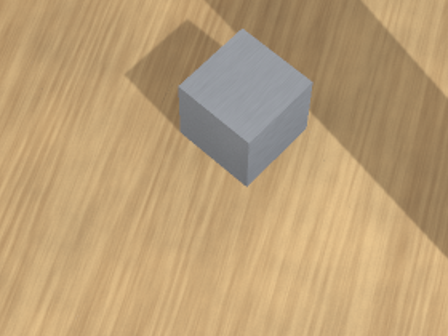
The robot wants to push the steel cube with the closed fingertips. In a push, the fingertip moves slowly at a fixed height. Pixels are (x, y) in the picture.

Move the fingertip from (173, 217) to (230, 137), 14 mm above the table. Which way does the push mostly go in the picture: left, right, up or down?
up

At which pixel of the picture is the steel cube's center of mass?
(244, 108)

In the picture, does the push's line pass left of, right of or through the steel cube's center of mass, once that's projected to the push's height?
Through it

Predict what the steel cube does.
It slides along with almost no turn.
